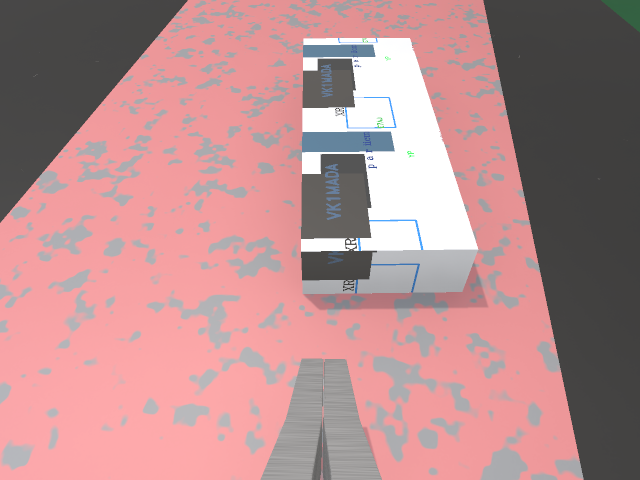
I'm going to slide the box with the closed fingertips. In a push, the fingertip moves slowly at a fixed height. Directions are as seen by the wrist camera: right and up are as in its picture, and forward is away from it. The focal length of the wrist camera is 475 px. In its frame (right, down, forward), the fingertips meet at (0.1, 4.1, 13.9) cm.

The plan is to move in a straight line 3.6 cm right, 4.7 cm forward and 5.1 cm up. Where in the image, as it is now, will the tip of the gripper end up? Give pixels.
(413, 214)

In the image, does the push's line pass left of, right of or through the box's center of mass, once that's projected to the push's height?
Right of it

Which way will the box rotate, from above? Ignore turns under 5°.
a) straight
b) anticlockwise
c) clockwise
b
